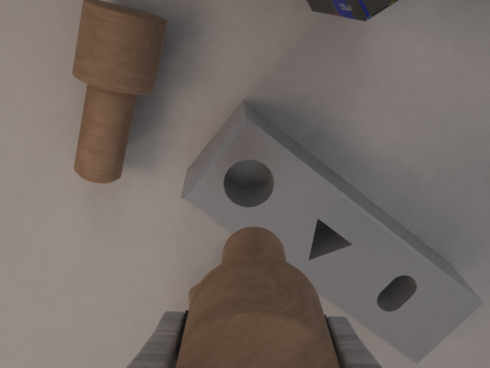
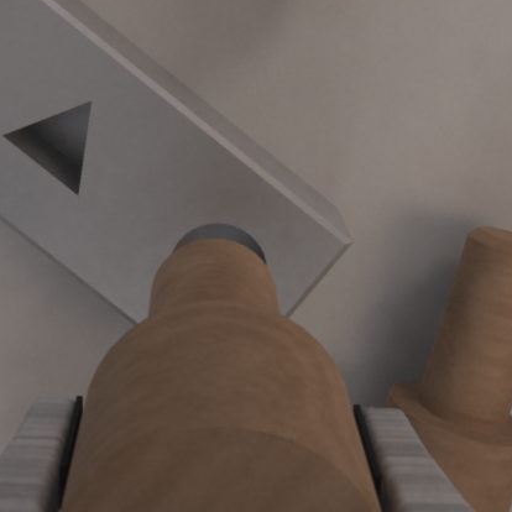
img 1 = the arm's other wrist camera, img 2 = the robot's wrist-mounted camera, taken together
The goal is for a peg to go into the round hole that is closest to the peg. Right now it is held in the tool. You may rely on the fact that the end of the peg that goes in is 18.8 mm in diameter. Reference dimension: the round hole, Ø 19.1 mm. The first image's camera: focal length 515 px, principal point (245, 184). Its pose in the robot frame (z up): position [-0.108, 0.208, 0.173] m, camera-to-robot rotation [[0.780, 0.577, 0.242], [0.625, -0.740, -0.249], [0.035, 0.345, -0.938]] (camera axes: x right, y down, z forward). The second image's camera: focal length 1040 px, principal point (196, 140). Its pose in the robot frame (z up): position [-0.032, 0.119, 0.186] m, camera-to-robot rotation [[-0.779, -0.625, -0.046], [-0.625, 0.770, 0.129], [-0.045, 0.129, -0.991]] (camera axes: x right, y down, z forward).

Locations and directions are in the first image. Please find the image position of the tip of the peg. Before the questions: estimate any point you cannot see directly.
(253, 253)

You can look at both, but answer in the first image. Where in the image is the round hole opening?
(248, 183)

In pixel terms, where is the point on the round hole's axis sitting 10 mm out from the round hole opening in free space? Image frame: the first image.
(250, 193)

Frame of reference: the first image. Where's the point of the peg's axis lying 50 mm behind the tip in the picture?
(256, 341)

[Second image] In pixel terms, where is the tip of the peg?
(213, 293)

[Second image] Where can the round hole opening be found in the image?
(217, 271)

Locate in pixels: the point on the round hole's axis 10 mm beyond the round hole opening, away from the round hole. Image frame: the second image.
(216, 285)

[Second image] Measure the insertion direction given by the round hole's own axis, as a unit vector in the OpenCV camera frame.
[0.04, -0.13, 0.99]

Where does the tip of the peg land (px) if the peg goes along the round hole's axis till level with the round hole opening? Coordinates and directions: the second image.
(219, 233)

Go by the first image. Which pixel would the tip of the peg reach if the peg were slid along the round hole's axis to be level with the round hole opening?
(247, 202)

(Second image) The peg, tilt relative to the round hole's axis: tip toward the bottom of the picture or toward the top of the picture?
up

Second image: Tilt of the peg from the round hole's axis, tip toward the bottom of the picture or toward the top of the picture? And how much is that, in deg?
up, 6°

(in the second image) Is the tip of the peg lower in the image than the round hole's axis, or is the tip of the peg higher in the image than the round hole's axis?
higher

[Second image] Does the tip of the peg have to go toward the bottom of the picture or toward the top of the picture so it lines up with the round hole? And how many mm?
down, 7.5 mm

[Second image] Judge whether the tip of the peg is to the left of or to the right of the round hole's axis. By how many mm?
right, 0.3 mm
